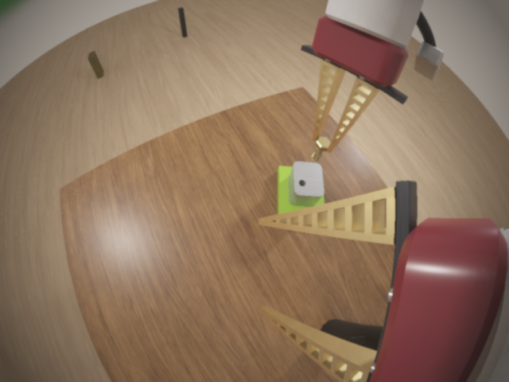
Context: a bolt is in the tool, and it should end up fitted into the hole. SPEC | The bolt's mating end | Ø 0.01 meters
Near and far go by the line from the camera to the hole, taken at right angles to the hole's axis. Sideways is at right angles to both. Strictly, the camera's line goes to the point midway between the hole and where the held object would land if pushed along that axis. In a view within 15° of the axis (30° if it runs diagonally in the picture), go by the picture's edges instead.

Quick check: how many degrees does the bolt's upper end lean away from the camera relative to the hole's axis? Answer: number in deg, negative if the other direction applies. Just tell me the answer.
0
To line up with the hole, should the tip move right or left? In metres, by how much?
0.000 m
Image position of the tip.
(315, 158)
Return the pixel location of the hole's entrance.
(302, 183)
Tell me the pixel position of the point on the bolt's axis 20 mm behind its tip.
(320, 148)
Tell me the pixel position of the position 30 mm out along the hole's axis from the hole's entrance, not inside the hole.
(307, 173)
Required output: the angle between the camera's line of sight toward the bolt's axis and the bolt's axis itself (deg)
38
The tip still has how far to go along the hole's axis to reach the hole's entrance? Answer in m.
Unclear from this far: roughly 0.053 to 0.087 m. A closer look would settle it.
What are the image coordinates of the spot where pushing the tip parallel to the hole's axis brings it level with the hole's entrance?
(302, 183)
